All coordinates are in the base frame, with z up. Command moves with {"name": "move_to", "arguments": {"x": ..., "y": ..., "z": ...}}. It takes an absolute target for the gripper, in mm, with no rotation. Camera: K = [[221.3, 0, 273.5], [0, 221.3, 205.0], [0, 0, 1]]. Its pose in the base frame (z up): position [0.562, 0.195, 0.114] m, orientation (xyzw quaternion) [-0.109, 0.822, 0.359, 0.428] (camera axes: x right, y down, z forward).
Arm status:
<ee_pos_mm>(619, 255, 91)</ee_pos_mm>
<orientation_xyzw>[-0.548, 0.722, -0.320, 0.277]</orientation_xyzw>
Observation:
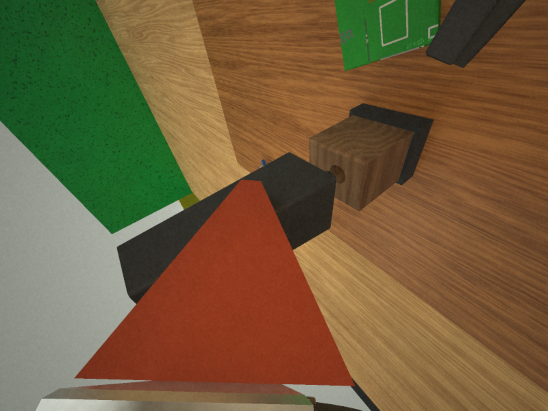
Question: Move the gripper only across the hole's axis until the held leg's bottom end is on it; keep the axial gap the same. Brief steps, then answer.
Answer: Now at (619, 255, 91)
Move by (-1, 0, 0)
x: 619 - 1 = 618
y: 255 + 0 = 255
z: 91 + 0 = 91
Final answer: {"name": "move_to", "arguments": {"x": 618, "y": 255, "z": 91}}
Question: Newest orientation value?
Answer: [-0.548, 0.722, -0.320, 0.277]
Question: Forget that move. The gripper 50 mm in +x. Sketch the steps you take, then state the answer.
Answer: Now at (619, 255, 91)
Move by (50, 0, 0)
x: 619 + 50 = 669
y: 255 + 0 = 255
z: 91 + 0 = 91
Final answer: {"name": "move_to", "arguments": {"x": 669, "y": 255, "z": 91}}
